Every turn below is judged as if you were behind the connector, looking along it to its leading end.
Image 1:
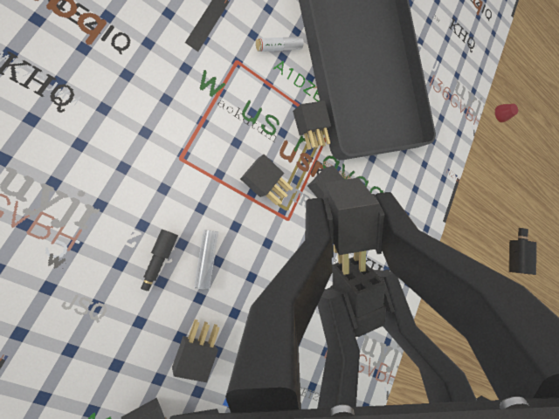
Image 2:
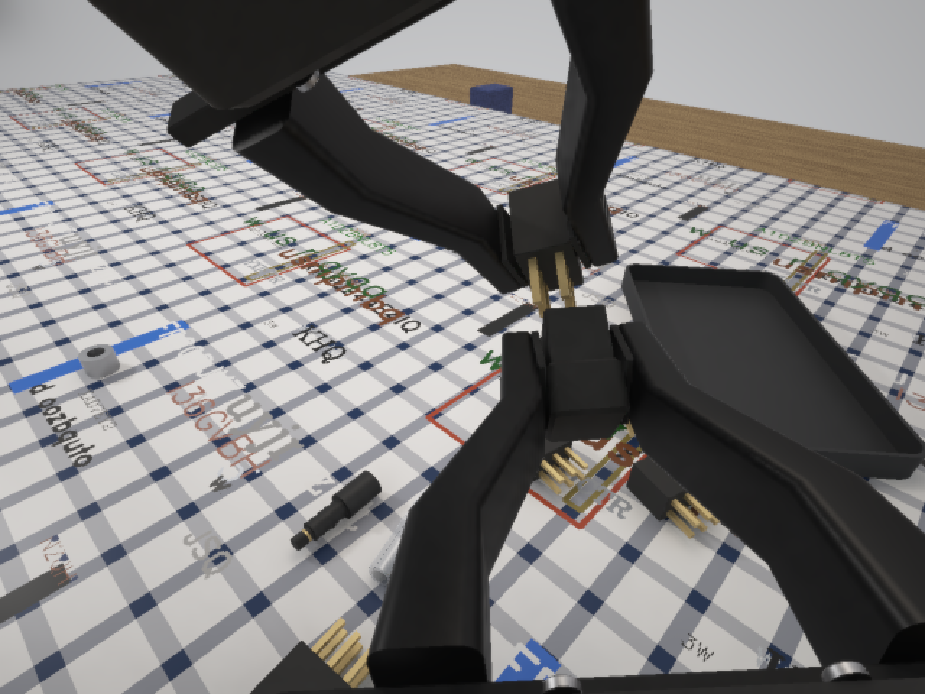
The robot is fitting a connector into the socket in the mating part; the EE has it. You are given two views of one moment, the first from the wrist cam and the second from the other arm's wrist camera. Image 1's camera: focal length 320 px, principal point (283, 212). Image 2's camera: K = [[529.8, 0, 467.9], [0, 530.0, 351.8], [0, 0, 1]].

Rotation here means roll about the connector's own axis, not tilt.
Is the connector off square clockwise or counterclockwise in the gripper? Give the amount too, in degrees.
Counterclockwise, 7.7°
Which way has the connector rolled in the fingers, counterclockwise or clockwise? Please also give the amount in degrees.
Counterclockwise, 7.7°
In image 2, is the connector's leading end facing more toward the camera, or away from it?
Toward
